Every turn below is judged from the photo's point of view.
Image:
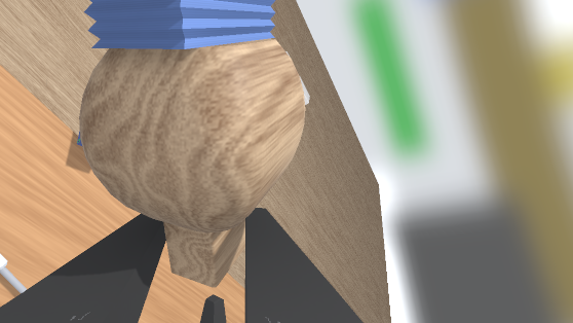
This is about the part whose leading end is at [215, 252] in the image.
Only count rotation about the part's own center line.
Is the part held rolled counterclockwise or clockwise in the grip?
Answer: clockwise
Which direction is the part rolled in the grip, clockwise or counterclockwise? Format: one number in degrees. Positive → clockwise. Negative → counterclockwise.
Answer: 24.7
